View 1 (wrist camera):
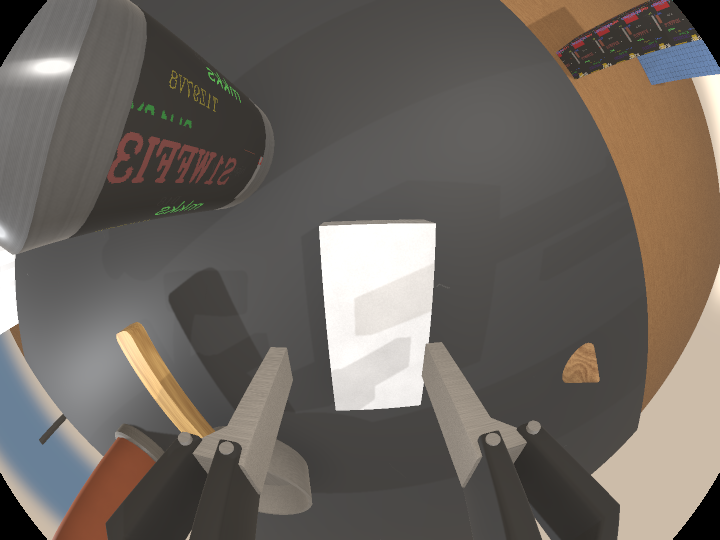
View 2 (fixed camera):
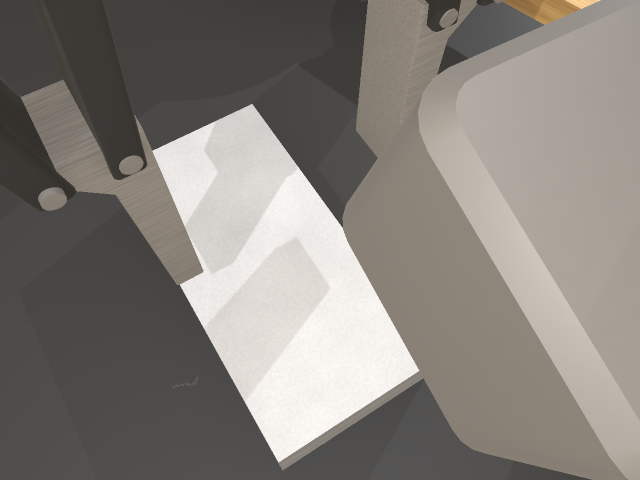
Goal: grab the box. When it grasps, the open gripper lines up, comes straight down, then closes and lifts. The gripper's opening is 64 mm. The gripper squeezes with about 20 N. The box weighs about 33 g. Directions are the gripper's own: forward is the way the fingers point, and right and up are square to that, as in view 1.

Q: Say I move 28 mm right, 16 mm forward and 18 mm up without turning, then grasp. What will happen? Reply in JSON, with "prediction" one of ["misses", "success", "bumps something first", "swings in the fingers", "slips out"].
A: {"prediction": "misses"}

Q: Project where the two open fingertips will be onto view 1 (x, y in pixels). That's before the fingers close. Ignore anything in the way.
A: (347, 317) and (469, 311)
